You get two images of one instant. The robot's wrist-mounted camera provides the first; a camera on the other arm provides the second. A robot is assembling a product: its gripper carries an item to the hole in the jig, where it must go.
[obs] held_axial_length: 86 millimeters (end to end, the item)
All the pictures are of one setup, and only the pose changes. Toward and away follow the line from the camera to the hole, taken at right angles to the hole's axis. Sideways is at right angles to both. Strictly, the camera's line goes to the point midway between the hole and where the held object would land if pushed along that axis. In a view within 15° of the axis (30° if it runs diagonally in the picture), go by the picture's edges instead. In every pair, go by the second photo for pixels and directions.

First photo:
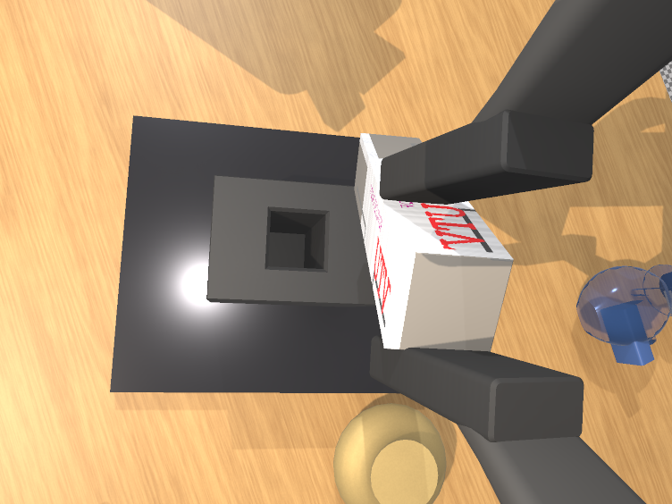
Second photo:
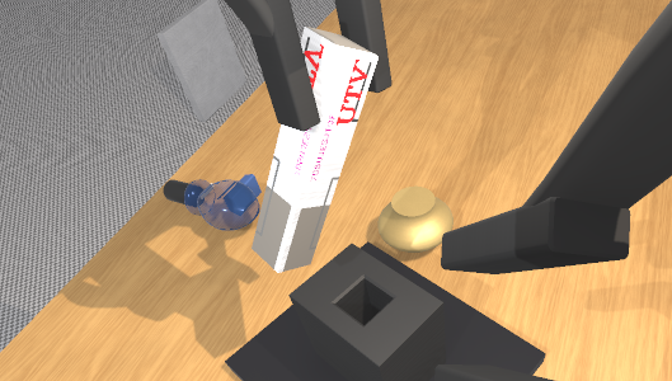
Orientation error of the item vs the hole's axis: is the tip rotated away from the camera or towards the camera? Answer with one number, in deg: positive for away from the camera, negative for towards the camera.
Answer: -8

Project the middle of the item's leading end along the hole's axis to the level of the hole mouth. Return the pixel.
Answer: [302, 303]

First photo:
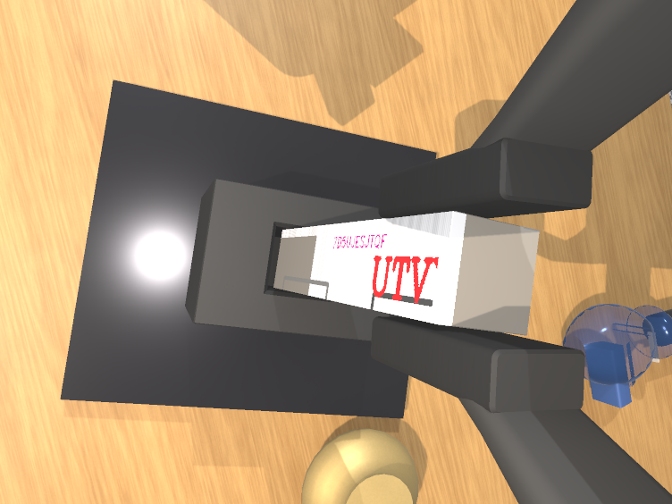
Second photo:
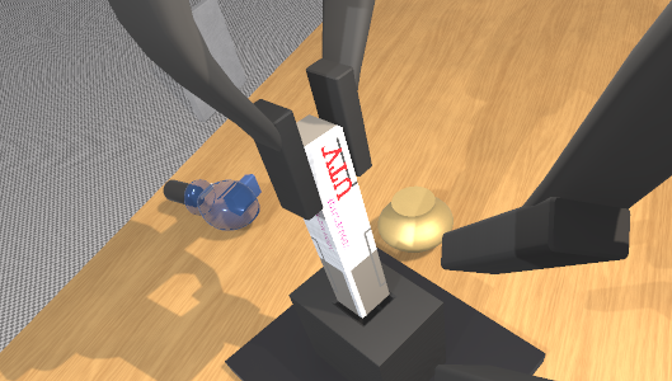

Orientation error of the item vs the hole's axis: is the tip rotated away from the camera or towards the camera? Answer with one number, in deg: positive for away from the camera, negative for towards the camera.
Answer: -4

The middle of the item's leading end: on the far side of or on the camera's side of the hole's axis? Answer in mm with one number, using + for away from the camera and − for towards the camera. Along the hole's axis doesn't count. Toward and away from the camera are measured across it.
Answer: 0

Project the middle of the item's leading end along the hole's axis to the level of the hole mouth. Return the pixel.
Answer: [363, 299]

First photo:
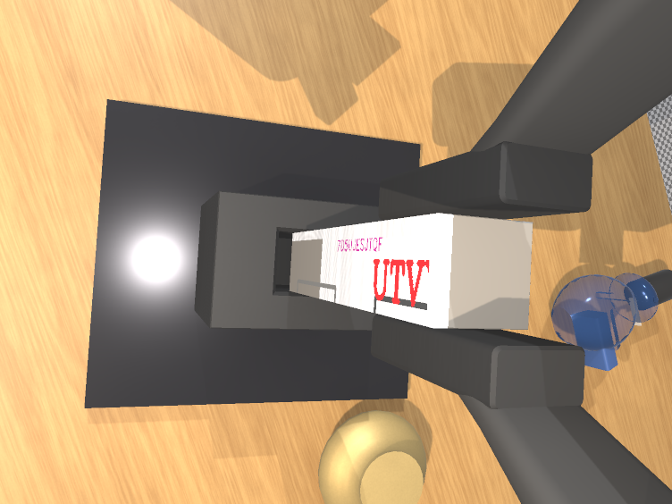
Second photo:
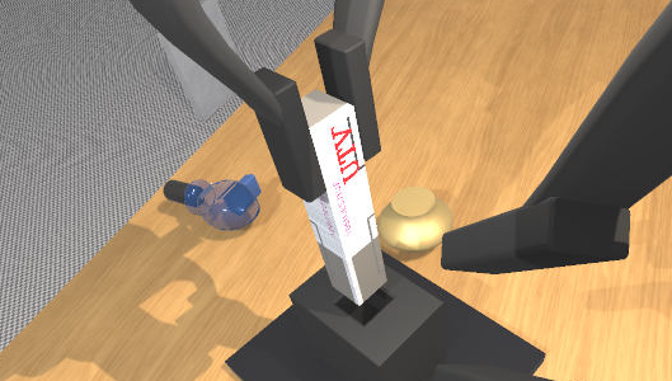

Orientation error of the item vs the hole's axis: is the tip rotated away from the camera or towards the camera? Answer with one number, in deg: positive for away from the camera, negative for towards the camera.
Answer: 0

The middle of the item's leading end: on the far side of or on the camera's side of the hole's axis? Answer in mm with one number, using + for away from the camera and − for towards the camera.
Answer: 0

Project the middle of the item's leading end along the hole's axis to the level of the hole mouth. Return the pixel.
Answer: [363, 299]

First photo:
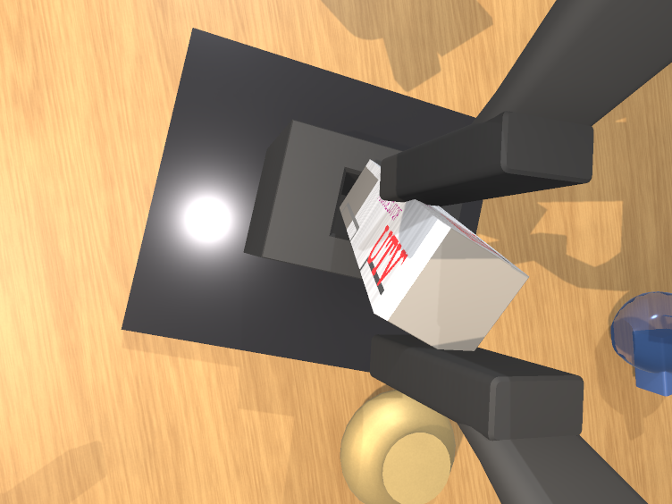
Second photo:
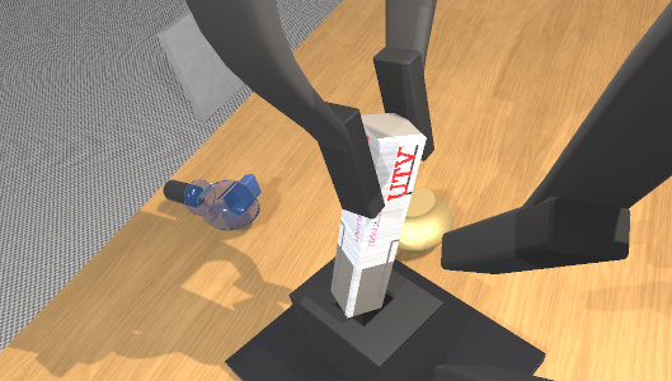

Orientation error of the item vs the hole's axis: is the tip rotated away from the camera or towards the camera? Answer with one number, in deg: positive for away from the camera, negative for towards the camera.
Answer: -2

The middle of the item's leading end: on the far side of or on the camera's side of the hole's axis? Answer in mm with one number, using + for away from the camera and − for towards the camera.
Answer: -1

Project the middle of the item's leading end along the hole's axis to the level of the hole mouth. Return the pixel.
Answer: [357, 303]

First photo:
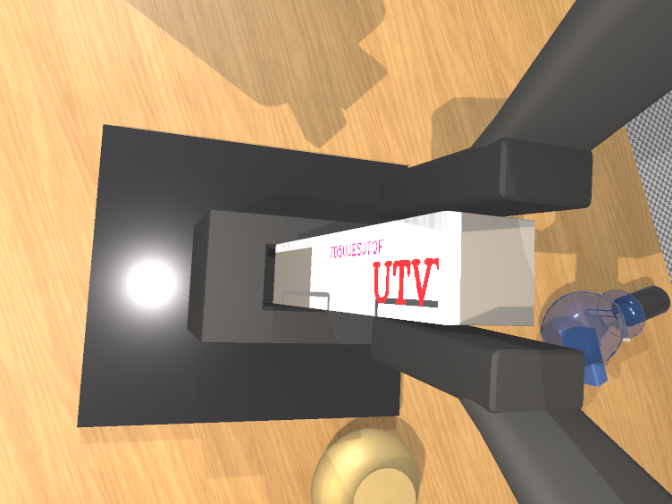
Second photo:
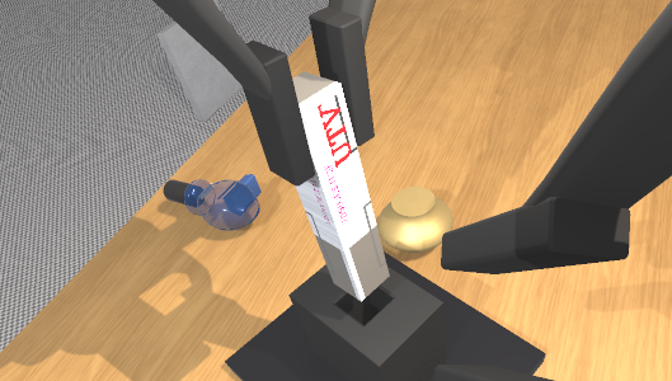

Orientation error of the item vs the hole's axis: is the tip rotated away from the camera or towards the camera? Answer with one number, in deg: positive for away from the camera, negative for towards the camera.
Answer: -4

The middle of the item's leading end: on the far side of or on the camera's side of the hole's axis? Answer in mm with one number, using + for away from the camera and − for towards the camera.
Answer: -3

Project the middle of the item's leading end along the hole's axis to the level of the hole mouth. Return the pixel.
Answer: [367, 303]

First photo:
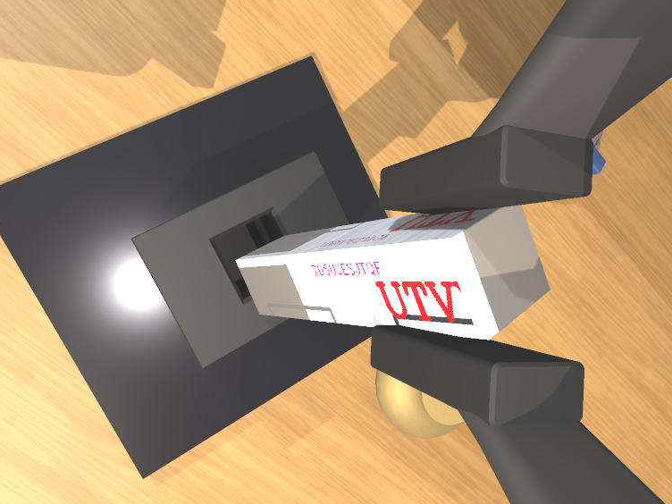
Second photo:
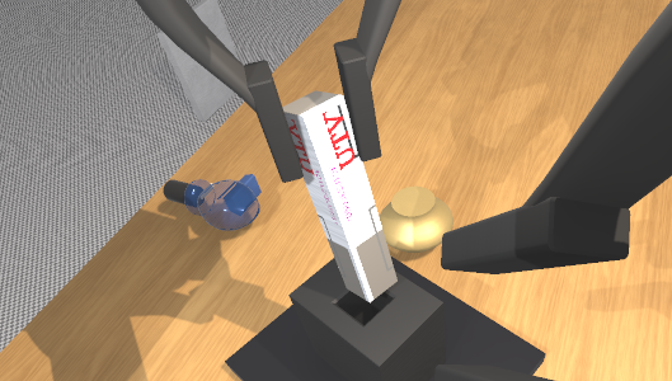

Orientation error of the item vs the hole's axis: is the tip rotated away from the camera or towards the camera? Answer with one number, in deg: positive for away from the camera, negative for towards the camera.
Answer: -13

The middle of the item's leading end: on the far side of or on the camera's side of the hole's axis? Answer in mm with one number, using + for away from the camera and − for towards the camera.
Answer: +4

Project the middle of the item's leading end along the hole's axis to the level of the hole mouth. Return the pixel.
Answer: [373, 290]
